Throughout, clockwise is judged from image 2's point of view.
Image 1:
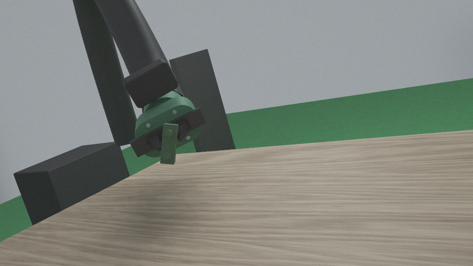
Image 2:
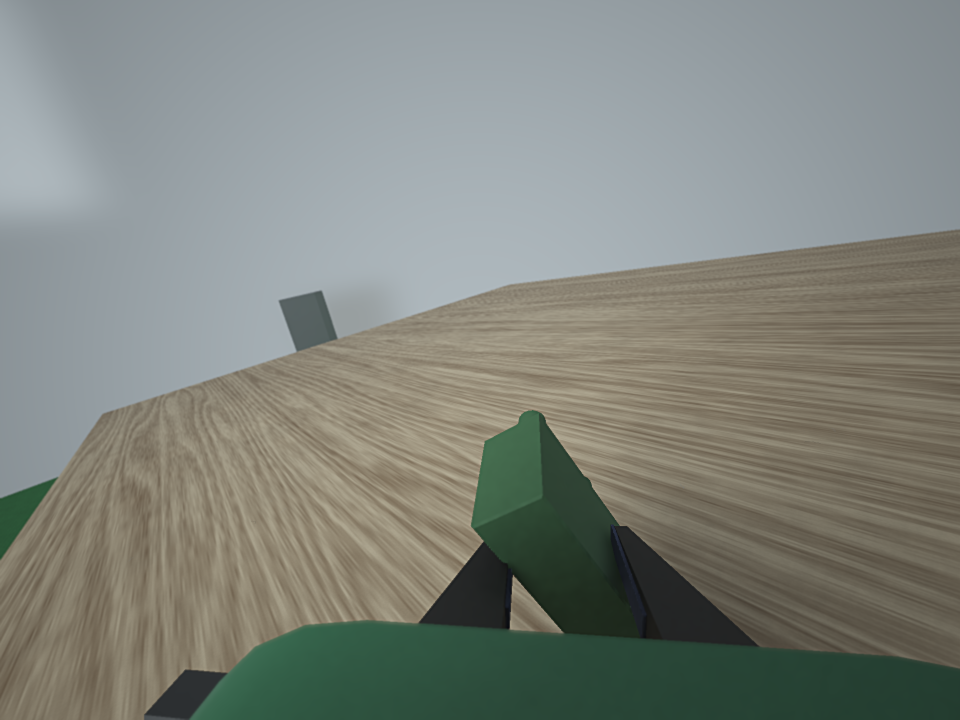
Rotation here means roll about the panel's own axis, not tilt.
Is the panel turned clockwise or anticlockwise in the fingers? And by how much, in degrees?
32° anticlockwise

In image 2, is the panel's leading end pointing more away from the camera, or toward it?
Away
